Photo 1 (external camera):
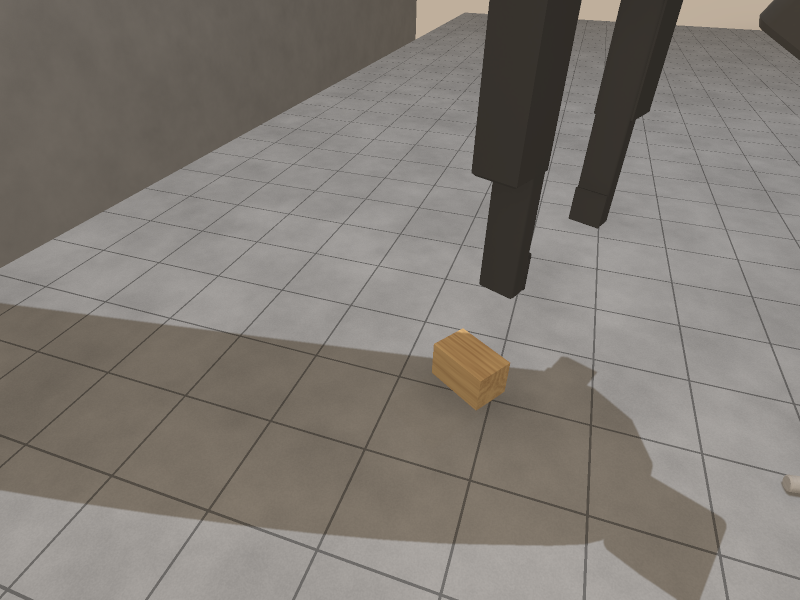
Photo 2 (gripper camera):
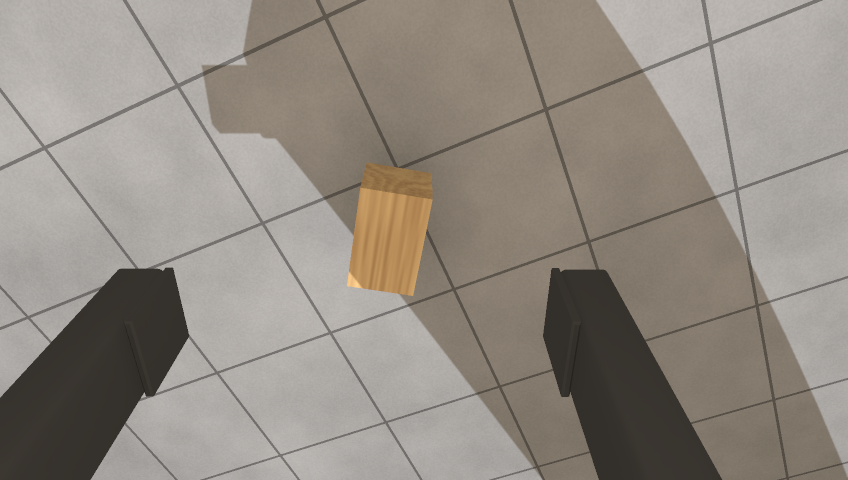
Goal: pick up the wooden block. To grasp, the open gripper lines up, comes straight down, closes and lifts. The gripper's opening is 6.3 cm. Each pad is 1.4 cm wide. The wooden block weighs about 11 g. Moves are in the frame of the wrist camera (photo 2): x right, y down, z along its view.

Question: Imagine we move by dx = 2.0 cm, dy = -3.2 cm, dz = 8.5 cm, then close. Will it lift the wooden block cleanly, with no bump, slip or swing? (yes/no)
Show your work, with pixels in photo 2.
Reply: Open fingertips: [354, 175] and [550, 175]
Their height above the table: 1.0 cm
Way in: clear.
The fingers overlap it by 1.2 cm from their tips.
They meet a corner or a slope.
That's too steep for friction to hold.
Answer: no
